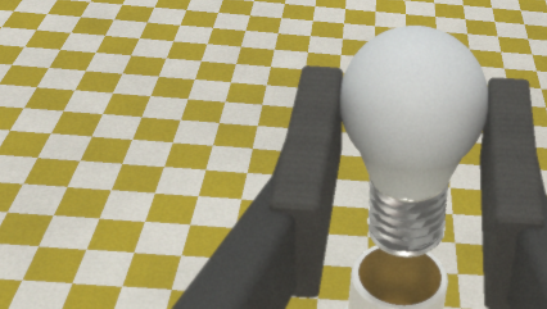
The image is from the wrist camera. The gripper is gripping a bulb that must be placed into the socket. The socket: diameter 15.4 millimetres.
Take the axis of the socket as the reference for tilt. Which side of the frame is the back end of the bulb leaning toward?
Left

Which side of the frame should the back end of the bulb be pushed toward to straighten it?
Right

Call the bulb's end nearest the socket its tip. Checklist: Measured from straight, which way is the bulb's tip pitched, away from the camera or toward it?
The tip is pitched 5° away from the camera.

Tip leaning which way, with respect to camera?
Away from the camera.
